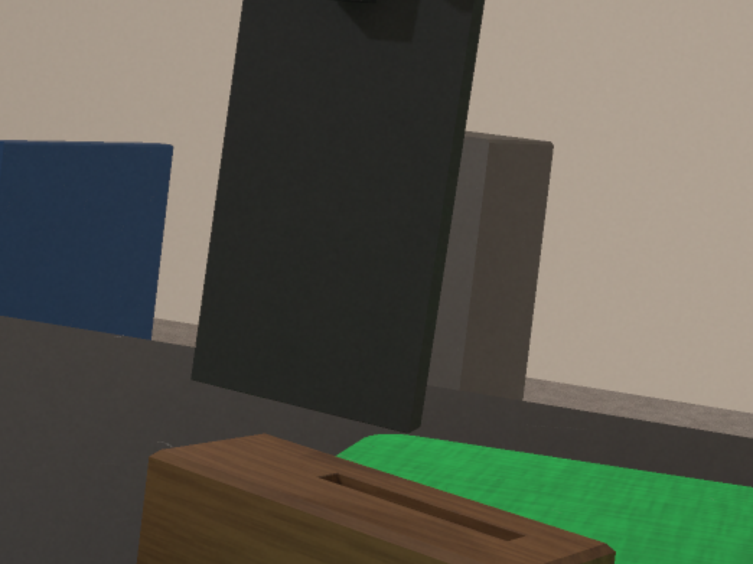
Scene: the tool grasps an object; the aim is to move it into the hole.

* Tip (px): (304, 403)
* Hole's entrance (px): (418, 504)
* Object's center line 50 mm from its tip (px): (338, 162)
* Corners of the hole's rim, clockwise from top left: (317, 476), (338, 472), (526, 535), (507, 540)
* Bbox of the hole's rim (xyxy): [317, 472, 526, 540]
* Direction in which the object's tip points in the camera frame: [-0.16, 0.98, 0.08]
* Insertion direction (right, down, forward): [-0.12, 0.99, 0.02]
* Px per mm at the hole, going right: 5.1
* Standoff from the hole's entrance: 0.0149 m
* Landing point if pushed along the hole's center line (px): (295, 475)
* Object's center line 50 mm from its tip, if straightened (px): (332, 160)
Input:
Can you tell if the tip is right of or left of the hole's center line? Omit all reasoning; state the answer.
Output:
Left
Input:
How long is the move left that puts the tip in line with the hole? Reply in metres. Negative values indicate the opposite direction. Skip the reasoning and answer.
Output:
-0.0247
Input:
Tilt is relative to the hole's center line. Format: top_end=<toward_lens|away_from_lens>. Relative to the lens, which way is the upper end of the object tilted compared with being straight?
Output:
top_end=toward_lens
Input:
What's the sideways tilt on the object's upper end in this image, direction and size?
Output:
Right, 1.6°
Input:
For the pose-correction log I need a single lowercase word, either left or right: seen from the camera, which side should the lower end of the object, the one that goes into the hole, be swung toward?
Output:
right
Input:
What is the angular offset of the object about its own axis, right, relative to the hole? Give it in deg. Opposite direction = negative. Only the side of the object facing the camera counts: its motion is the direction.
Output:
17.7
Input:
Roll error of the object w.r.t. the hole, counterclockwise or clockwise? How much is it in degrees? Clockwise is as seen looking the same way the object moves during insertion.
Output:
Counterclockwise, 17.7°
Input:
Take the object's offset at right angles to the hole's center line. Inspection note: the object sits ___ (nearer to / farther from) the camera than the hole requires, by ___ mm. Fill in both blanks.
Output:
Farther from, 14.6 mm
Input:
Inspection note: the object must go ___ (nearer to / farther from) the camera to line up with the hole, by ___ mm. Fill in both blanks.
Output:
Nearer to, 14.6 mm
